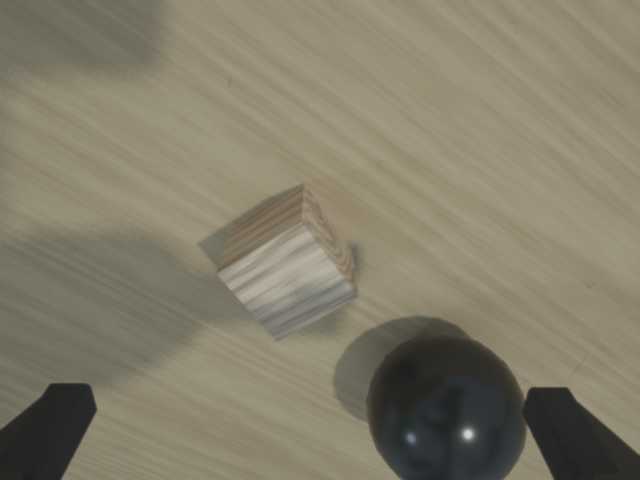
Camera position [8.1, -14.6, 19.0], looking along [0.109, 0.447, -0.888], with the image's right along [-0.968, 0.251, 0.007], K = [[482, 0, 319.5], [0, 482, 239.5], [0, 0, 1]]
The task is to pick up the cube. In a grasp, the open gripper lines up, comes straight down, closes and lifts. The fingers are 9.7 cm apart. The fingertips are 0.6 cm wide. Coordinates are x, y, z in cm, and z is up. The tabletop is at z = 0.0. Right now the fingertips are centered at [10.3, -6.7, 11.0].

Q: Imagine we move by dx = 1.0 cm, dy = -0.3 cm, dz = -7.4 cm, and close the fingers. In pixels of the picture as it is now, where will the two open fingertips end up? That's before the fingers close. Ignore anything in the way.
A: [150, 242] and [418, 246]

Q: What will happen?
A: It slips out as the fingers close.
